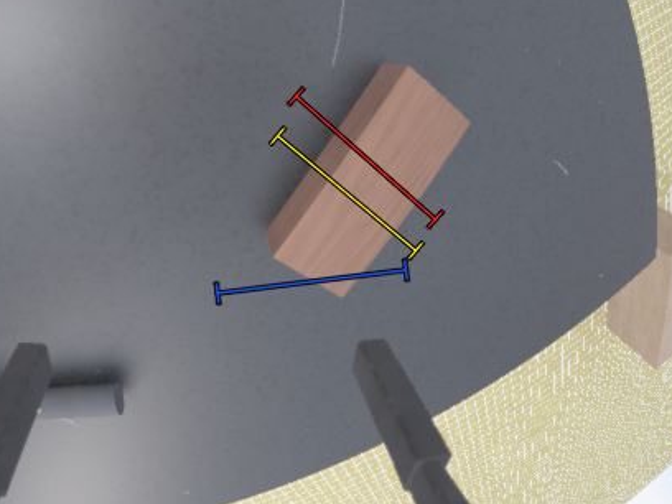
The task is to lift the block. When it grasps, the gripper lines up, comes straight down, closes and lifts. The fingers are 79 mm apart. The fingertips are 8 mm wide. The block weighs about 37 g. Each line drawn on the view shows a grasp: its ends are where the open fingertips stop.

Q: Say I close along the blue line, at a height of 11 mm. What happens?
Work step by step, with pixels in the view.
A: Open fingertips: [217, 293] and [405, 269]
Way in: clear.
The fingers overlap it by 11 mm from their tips.
They meet a corner or a slope.
That's too steep for friction to hold.
Answer: It slips out as the fingers close.
